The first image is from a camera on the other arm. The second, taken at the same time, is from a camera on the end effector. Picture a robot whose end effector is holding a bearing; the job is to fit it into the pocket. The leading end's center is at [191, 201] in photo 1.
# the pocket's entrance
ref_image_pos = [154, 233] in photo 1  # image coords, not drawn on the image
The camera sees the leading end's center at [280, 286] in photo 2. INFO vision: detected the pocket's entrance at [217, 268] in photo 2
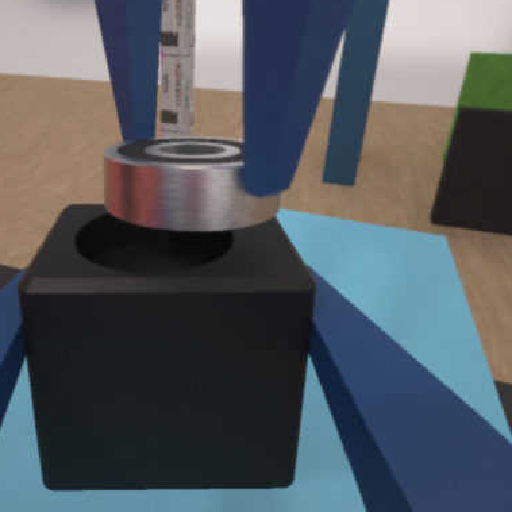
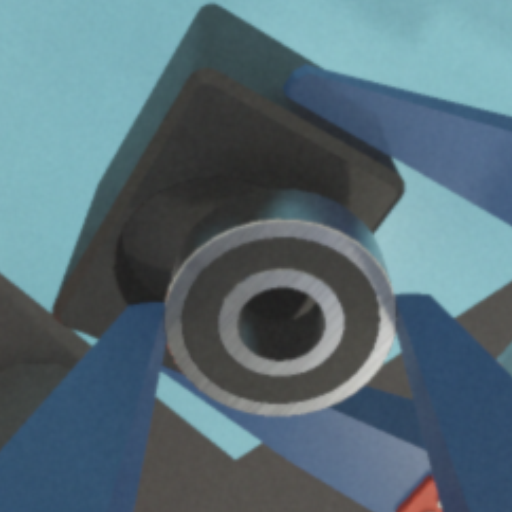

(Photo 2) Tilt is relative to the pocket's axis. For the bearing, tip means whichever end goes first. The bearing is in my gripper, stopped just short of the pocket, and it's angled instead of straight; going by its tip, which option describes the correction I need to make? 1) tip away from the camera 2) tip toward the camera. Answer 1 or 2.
2
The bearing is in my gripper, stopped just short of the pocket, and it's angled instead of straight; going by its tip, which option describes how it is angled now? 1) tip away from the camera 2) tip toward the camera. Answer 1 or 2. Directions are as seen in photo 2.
1
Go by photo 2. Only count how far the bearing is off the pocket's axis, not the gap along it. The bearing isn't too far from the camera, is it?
No, it isn't.
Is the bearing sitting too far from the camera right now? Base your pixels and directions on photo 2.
No
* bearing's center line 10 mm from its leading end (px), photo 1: [192, 160]
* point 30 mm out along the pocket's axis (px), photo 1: [152, 121]
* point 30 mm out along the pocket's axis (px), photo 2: [215, 365]
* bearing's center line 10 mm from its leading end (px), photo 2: [281, 316]
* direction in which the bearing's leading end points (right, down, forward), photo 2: [-0.05, -0.39, 0.92]
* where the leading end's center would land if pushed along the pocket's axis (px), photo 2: [276, 253]
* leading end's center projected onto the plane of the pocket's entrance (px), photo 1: [190, 247]
